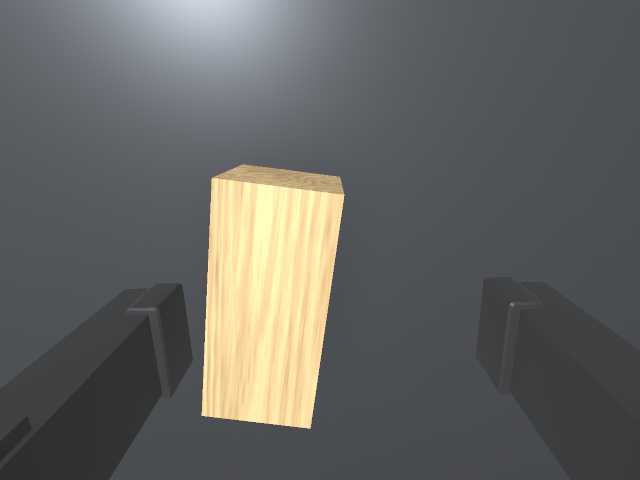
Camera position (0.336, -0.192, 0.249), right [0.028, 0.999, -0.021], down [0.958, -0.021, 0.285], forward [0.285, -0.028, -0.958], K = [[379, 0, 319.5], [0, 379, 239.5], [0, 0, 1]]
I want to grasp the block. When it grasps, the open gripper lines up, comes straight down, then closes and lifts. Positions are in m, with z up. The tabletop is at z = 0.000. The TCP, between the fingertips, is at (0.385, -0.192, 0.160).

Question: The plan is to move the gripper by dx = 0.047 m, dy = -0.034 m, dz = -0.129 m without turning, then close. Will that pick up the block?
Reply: Yes
